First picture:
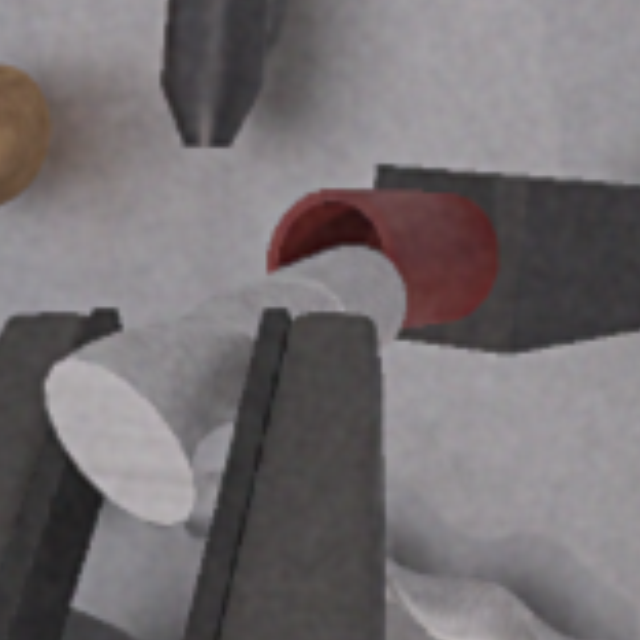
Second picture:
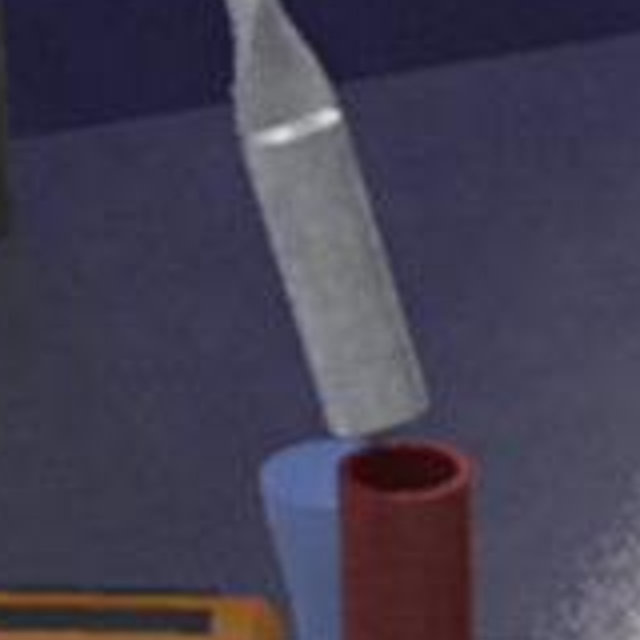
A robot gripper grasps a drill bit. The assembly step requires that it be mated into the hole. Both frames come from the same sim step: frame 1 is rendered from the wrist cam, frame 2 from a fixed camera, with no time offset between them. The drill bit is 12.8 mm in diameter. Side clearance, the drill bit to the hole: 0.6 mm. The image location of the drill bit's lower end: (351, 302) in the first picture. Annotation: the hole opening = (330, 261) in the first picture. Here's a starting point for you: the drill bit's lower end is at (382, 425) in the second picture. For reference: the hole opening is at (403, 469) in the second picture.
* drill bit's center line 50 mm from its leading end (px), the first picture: (255, 359)
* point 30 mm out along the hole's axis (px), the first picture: (188, 267)
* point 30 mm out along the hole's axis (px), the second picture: (397, 244)
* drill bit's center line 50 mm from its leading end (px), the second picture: (263, 38)
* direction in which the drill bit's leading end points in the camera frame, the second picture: [0.27, 0.88, 0.40]
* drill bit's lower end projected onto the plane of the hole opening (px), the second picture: (383, 448)
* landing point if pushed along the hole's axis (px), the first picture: (364, 301)
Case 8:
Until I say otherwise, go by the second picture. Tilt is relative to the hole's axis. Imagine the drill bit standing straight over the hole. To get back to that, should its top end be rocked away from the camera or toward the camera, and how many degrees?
Toward the camera, 10.5 degrees.
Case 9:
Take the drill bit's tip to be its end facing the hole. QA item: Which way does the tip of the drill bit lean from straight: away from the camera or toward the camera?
The tip leans 10.5° toward the camera.
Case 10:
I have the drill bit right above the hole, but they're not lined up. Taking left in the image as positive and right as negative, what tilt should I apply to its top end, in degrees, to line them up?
-15.2°
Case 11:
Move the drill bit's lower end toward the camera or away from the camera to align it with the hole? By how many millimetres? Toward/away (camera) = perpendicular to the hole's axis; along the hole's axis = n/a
toward, 6.0 mm
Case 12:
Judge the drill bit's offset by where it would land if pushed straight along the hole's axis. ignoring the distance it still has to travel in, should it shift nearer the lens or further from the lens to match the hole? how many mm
nearer the lens, 6.0 mm
